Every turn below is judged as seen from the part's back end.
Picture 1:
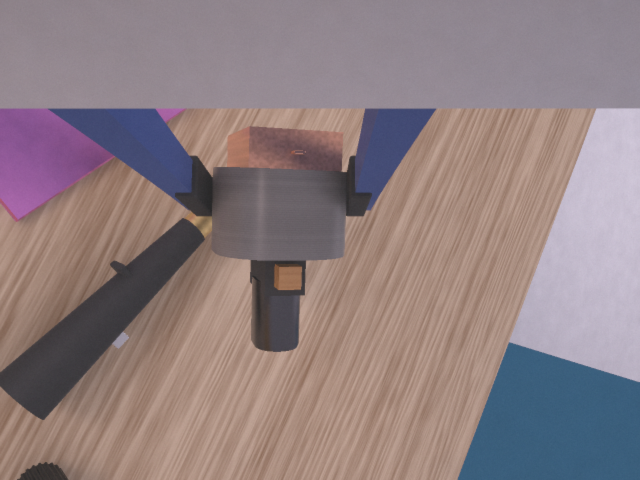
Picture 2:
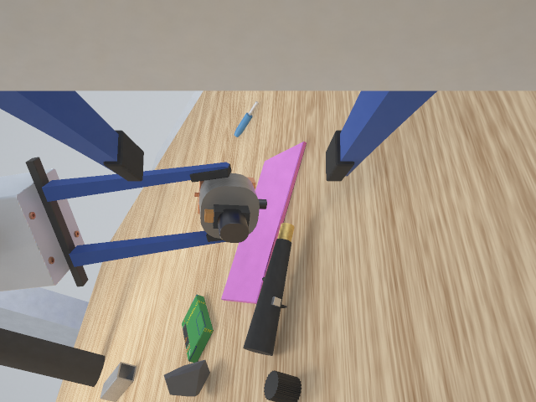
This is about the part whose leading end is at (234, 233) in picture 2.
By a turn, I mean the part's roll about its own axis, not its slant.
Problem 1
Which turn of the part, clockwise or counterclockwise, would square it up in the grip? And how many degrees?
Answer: clockwise, 17.4°

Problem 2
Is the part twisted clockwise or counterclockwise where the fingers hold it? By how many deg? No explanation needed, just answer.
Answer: counterclockwise, 17.4°
